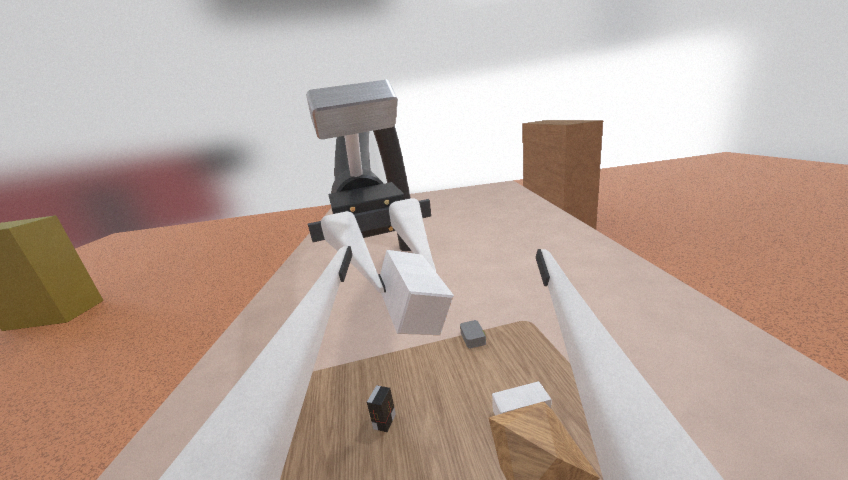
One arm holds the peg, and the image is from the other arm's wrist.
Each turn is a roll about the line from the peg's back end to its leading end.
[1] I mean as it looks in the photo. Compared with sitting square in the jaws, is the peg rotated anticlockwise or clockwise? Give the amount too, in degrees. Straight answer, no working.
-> 23° clockwise

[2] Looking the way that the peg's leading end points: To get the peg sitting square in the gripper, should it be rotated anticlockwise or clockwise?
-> Clockwise

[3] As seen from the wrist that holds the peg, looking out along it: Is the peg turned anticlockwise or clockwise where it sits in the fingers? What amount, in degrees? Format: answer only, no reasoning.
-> 23° anticlockwise

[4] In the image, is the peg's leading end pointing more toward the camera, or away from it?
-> Toward

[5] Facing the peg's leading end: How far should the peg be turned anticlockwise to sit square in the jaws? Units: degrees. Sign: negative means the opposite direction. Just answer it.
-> 23
